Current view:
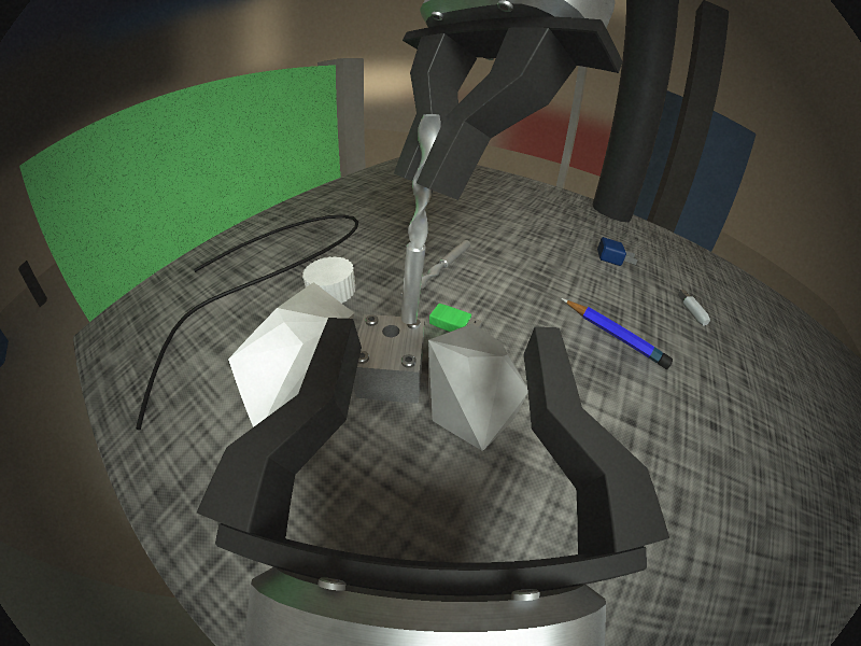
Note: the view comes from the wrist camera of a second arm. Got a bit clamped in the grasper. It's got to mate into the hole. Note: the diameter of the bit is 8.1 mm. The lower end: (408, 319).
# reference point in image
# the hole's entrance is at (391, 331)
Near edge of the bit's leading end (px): (409, 324)
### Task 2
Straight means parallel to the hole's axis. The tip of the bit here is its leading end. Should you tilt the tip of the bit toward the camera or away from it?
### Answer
toward
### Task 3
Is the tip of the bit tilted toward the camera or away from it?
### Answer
away
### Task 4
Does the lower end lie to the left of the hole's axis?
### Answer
No
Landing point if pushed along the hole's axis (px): (408, 330)
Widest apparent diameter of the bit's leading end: 13 px
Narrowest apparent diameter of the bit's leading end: 9 px
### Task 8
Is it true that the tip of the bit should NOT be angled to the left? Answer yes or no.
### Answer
yes
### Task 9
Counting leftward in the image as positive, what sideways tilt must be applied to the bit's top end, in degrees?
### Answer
4°
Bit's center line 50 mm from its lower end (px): (417, 232)
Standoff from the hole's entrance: 7.9 mm
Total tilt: 5°
